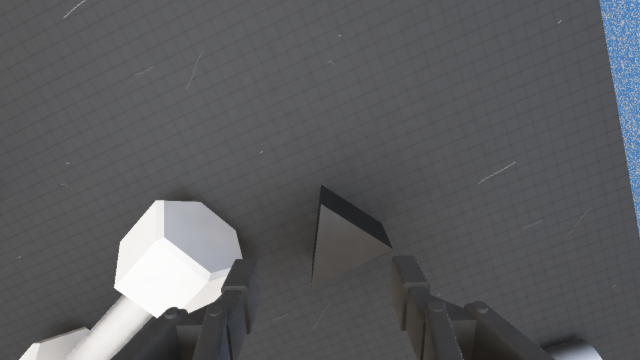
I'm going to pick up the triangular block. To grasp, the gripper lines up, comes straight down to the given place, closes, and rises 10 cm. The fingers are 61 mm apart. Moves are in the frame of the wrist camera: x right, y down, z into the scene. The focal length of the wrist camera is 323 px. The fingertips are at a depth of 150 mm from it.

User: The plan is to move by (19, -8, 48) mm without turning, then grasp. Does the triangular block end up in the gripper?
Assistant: Yes.

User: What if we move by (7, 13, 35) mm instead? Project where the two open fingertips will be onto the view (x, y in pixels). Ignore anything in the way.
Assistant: (282, 283) and (389, 281)

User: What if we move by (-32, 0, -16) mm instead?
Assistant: (175, 292) and (323, 289)

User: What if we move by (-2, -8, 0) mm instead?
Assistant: (254, 263) and (386, 260)

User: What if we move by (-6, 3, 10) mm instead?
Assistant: (250, 279) and (373, 276)

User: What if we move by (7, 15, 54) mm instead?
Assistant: (286, 278) and (383, 276)

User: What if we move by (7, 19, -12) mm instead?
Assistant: (269, 333) and (412, 331)

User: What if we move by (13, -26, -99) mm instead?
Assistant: (226, 308) and (613, 300)
